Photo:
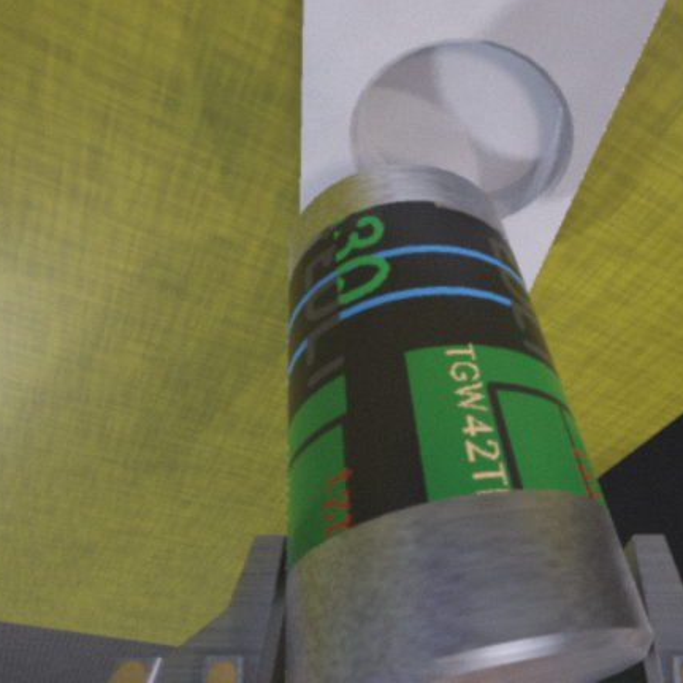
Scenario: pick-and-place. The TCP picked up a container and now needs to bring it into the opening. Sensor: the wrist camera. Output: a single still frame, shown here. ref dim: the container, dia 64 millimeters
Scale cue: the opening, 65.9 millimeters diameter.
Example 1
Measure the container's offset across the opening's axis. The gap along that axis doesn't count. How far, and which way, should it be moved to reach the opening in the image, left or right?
17.5 mm right
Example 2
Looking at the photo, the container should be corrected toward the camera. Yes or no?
Yes
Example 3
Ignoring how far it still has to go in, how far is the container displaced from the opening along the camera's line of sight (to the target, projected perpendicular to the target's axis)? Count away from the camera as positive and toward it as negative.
+17.7 mm
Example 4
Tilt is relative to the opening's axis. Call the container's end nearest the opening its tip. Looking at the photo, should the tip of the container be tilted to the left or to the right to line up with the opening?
To the right.
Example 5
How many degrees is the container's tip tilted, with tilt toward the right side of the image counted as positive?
-11°
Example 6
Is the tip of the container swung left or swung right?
It's swung left.
